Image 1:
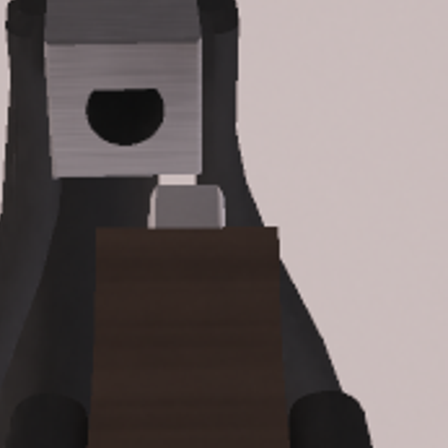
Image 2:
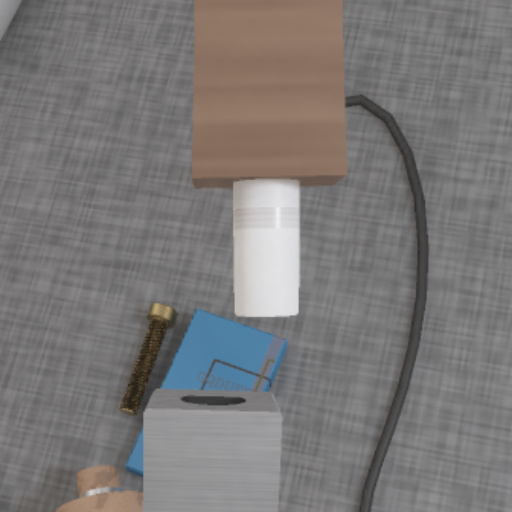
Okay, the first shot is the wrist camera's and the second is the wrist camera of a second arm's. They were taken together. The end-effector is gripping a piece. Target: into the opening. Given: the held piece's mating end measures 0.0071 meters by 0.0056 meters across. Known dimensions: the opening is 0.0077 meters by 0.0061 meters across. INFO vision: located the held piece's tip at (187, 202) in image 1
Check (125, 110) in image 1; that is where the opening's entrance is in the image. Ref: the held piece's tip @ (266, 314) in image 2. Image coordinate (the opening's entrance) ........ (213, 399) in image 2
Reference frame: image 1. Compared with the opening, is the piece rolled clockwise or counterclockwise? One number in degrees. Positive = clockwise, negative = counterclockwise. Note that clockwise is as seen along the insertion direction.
0.0
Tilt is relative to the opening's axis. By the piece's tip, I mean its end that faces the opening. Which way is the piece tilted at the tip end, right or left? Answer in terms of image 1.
Right
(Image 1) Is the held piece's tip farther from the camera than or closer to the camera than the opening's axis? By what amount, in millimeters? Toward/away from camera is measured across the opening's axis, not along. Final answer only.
4.8 mm farther
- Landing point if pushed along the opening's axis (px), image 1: (182, 149)
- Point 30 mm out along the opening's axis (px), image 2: (220, 131)
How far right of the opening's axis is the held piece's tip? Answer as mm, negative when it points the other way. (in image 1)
5.5
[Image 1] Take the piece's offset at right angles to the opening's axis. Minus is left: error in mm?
5.5 mm
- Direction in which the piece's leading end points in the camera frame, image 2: [0.02, 0.97, 0.23]
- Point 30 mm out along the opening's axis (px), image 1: (129, 280)
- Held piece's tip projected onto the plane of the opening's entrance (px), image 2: (263, 407)
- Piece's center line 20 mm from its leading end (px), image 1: (188, 325)
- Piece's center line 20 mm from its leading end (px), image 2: (265, 122)
